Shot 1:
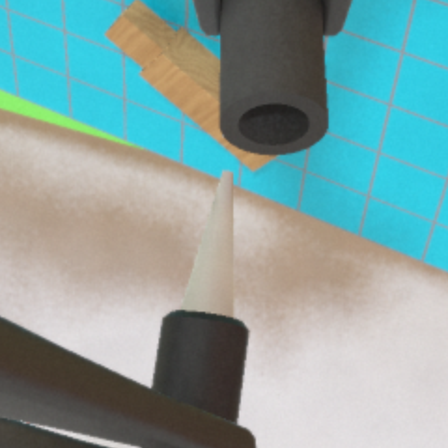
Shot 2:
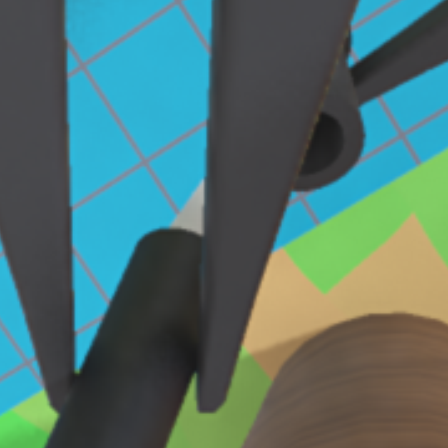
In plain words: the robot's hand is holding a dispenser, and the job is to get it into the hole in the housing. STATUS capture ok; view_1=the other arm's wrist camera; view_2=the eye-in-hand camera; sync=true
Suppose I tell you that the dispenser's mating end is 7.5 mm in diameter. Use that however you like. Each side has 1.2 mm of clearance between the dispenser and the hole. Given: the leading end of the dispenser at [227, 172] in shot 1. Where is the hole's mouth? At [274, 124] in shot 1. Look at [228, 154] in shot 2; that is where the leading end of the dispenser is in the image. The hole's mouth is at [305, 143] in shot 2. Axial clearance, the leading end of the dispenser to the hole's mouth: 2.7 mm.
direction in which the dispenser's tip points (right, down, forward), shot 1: [0.13, -0.92, 0.36]
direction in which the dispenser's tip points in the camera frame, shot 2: [0.33, -0.73, 0.60]
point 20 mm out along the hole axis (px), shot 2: [325, 240]
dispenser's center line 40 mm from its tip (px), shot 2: [133, 381]

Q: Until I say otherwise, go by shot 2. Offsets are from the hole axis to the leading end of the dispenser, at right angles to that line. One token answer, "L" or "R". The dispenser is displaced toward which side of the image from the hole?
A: L

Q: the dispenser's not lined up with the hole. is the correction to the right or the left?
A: to the right

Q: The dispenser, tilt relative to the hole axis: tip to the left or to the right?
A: right
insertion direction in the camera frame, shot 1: [0.00, -0.77, 0.64]
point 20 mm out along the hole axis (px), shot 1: [277, 256]

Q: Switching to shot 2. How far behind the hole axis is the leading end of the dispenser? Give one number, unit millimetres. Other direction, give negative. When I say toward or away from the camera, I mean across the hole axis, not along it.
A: -2.5

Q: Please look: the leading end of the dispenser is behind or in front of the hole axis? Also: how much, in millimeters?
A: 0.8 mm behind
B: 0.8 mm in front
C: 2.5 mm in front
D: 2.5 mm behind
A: C

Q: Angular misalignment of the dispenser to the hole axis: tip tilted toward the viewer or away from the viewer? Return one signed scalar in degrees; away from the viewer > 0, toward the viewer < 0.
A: -1
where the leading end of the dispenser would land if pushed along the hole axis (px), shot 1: [227, 156]
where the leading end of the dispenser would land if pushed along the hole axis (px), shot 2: [226, 142]
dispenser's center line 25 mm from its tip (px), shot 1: [201, 355]

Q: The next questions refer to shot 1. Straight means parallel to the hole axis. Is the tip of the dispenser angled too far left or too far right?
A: Too far right

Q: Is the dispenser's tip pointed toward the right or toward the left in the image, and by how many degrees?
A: Toward the right, 8°
